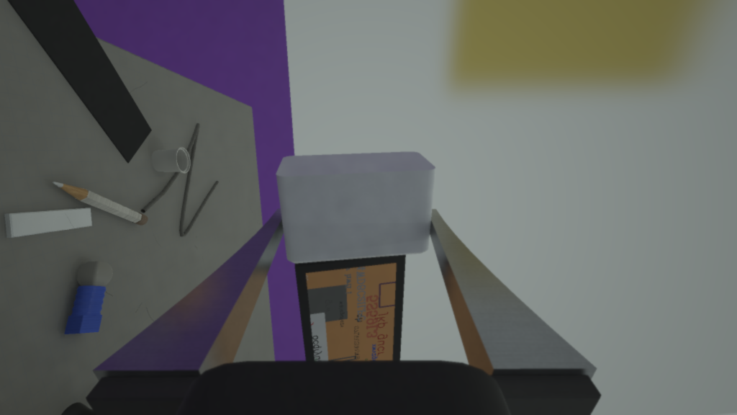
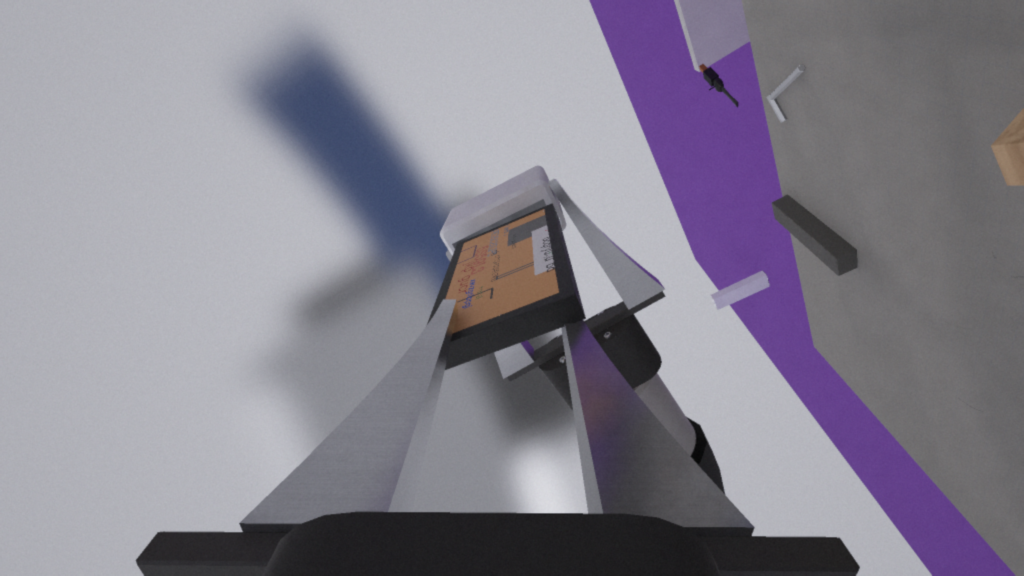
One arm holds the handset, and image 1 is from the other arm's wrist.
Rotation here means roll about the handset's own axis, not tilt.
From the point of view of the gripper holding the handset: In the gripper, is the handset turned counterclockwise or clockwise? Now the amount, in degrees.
Counterclockwise, 23.7 deg

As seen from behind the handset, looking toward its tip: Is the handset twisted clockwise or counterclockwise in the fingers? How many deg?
Counterclockwise, 23.7 deg
